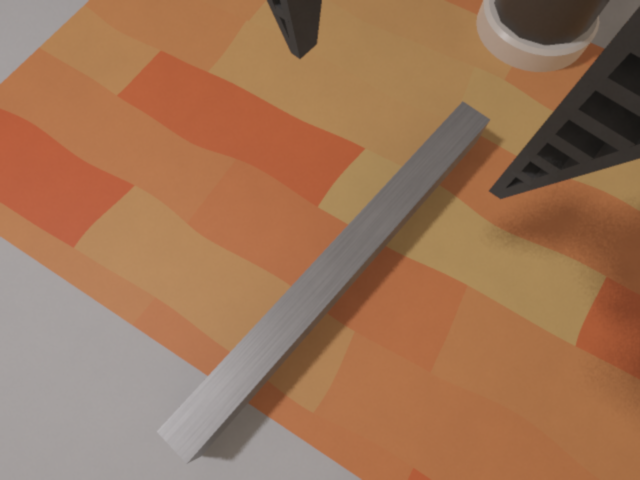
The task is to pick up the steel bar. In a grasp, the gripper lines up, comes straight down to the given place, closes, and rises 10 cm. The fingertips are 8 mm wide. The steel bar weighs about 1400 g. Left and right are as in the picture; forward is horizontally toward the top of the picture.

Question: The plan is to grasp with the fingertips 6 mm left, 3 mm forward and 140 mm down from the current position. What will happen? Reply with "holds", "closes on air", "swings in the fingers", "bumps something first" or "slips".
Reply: closes on air
